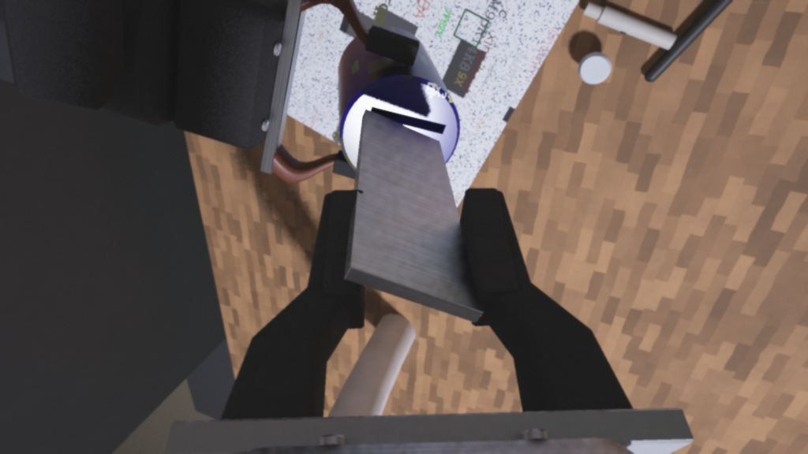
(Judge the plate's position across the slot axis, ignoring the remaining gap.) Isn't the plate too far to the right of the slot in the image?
No
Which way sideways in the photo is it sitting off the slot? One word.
left
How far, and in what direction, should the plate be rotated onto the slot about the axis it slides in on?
8 degrees counterclockwise
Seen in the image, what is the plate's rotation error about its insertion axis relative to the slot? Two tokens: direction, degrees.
clockwise 8
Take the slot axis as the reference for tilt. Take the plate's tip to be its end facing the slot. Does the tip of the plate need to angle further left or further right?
Further left
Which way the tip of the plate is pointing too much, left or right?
It points too much to the right.
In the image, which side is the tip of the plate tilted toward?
Right
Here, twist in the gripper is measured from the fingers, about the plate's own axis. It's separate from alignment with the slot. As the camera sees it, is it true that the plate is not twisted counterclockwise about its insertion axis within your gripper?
Yes
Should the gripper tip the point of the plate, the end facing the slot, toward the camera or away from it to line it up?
Toward the camera
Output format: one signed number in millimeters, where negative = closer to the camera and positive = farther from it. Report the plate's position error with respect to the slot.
-3.7
